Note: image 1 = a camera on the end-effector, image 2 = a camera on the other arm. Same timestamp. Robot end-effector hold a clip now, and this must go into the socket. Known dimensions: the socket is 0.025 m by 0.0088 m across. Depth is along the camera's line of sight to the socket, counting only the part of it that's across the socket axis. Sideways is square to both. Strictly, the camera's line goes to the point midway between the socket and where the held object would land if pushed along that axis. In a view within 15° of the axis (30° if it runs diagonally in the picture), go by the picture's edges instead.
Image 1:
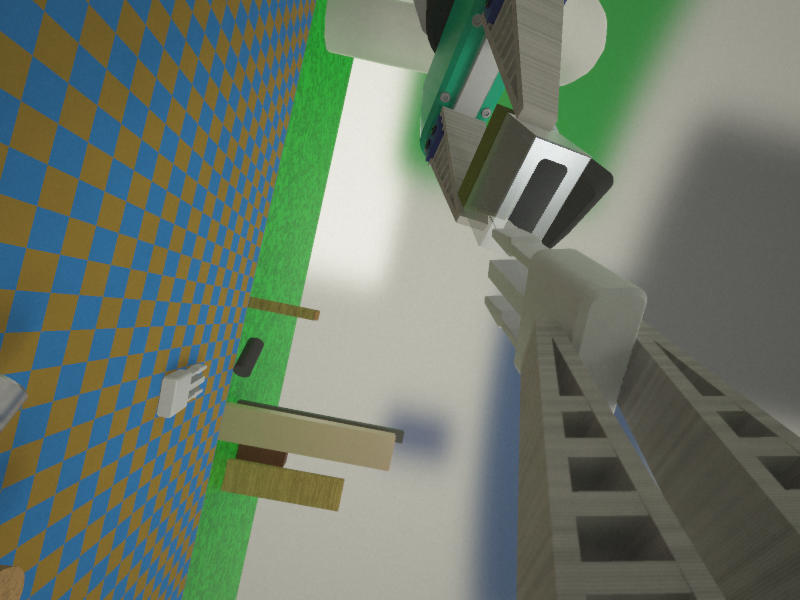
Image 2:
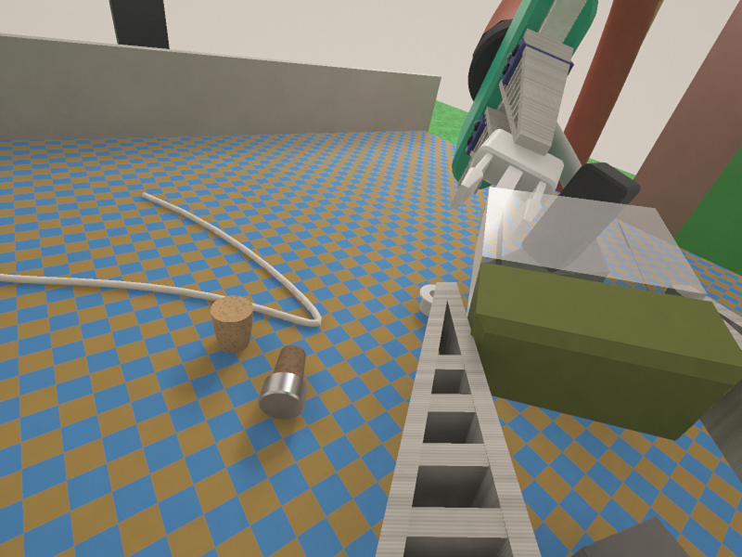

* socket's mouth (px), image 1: [532, 204]
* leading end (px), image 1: [501, 267]
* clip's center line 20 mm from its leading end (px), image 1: [530, 297]
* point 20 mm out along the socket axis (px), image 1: [557, 237]
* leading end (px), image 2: [488, 214]
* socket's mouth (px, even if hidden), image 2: [555, 230]
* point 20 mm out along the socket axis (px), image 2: [549, 192]
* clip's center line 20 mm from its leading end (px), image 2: [505, 186]
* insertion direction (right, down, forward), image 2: [-0.28, 0.61, -0.74]
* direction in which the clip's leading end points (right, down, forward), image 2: [-0.48, 0.55, -0.68]
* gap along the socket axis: 13.7 mm
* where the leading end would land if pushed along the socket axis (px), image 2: [486, 240]
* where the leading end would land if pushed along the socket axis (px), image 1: [490, 243]
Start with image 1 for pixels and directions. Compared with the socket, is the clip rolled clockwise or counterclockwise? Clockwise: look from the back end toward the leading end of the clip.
counterclockwise
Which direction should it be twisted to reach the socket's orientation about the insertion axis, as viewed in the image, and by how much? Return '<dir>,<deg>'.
clockwise,17
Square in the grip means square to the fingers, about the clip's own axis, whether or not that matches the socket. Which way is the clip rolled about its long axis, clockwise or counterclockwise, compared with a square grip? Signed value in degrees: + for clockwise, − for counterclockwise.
0
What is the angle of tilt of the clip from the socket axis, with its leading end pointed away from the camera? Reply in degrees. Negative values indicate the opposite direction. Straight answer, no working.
+7
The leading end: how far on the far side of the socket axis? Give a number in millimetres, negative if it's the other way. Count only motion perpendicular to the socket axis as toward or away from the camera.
+4.0
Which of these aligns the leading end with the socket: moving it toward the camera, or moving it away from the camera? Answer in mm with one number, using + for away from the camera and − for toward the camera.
-4.0
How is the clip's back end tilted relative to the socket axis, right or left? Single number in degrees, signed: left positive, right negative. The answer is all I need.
-9
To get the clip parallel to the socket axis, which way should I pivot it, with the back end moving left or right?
left
